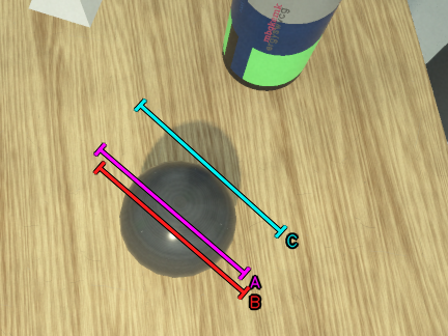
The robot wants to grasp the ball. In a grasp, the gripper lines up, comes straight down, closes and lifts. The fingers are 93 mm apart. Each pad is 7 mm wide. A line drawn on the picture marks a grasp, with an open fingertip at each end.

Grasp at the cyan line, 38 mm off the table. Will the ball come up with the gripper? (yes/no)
no
